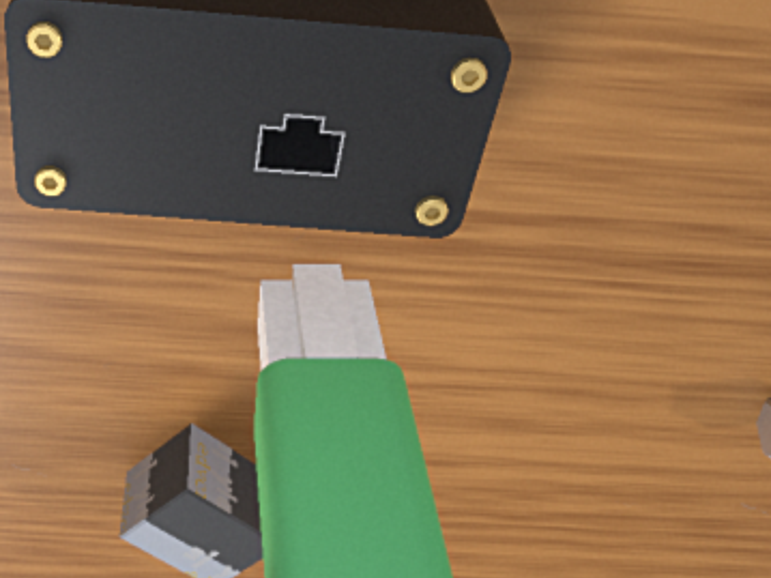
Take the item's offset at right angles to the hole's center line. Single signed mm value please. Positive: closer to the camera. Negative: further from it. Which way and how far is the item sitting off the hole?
7.3
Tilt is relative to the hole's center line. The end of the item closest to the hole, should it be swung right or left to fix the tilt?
It should be swung right.
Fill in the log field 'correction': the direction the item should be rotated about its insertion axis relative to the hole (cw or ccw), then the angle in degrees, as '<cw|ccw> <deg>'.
cw 3
